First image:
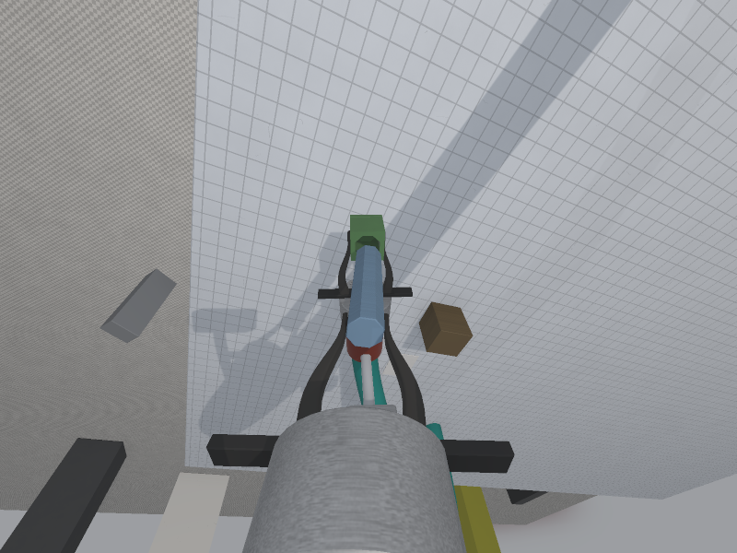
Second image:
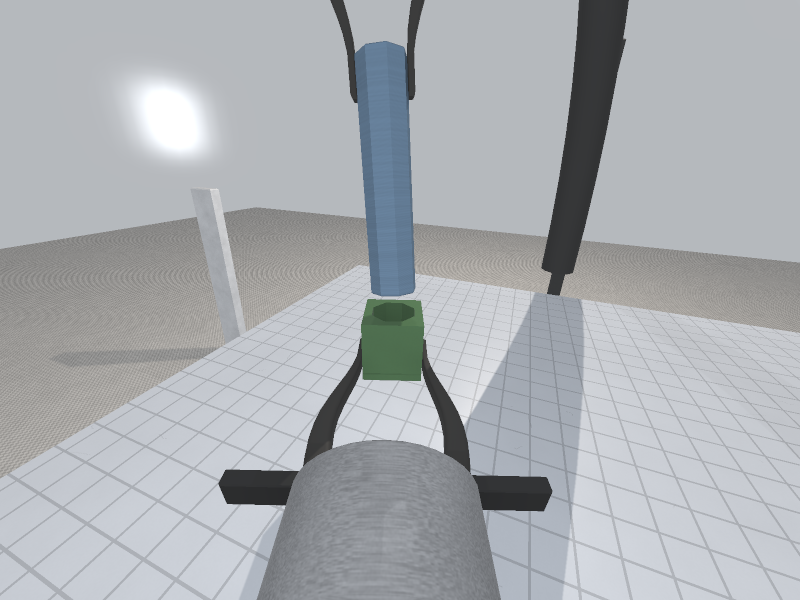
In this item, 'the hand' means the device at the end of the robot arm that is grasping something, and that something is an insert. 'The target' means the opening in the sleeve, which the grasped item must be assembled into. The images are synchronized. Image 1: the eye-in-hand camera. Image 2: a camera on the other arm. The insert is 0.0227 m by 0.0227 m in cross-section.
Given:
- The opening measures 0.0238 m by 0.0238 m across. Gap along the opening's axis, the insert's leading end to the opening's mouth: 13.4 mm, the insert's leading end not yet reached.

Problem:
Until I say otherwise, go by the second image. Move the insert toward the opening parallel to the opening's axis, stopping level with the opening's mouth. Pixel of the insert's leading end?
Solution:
[393, 313]
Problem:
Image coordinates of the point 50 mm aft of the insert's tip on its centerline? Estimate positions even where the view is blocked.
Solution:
[388, 194]
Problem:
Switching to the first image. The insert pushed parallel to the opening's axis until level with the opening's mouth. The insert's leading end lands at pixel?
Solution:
[367, 248]
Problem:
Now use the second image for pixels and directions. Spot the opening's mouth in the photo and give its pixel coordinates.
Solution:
[393, 311]
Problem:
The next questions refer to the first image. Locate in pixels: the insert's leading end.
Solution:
[368, 256]
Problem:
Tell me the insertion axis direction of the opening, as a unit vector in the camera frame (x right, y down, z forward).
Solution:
[-0.05, -0.61, 0.79]
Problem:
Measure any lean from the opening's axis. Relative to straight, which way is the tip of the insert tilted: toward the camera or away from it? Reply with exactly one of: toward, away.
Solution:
away
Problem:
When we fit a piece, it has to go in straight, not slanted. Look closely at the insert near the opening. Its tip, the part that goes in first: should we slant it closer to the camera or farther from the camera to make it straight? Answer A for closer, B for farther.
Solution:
A
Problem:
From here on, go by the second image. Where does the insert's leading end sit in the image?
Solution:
[393, 291]
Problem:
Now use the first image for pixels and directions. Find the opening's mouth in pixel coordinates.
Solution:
[367, 246]
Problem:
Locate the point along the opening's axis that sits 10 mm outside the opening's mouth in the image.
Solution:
[368, 252]
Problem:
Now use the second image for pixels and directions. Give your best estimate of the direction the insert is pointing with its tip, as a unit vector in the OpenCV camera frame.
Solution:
[0.05, 0.96, 0.26]
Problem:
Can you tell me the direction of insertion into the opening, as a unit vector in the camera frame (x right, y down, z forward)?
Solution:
[-0.02, 0.91, 0.41]
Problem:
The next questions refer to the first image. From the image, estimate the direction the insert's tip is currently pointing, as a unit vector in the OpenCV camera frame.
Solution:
[0.02, -0.48, 0.88]
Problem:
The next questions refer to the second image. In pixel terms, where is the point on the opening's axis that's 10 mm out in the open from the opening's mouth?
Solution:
[393, 295]
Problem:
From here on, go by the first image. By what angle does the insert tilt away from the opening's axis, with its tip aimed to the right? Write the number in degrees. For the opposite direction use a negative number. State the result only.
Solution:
3
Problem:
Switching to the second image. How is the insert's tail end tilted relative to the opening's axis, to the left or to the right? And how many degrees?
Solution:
left, 4°
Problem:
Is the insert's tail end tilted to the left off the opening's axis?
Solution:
yes
